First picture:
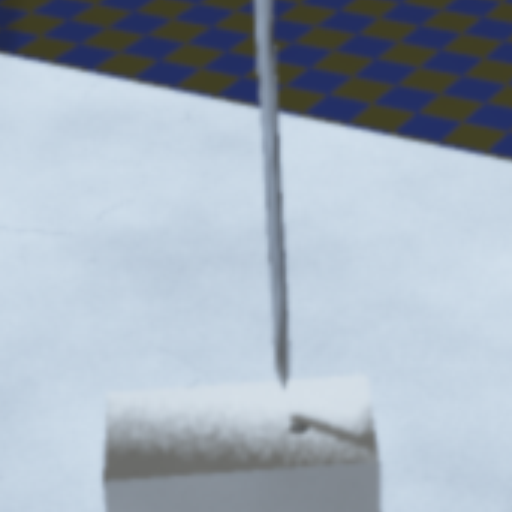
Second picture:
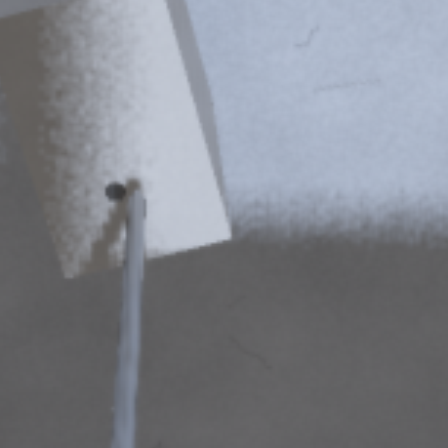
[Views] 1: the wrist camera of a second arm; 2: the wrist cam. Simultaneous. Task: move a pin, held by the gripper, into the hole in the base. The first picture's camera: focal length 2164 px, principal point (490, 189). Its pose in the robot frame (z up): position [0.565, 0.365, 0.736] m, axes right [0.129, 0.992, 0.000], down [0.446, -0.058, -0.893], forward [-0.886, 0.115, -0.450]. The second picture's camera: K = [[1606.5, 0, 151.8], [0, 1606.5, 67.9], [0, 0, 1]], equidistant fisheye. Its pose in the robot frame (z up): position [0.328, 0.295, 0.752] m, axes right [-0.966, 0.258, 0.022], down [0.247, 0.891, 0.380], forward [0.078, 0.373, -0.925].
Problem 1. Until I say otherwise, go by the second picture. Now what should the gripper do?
Swing the pin's rear end 2° to the right, pivoting on its tip. Move the pin 0.002 m to the left and 0.002 m away from the viewer. Then slide it straight in.
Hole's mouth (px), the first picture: (298, 427)
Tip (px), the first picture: (284, 389)
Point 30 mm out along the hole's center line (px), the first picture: (288, 201)
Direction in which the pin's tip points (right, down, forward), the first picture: [0.00, 0.87, 0.49]
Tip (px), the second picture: (137, 189)
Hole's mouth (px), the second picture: (115, 192)
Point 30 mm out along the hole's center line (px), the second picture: (115, 339)
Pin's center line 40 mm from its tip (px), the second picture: (125, 406)
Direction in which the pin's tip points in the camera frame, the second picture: [0.02, -0.39, 0.92]
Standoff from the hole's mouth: 0.004 m
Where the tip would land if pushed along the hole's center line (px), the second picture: (137, 174)
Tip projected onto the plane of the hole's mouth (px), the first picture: (285, 415)
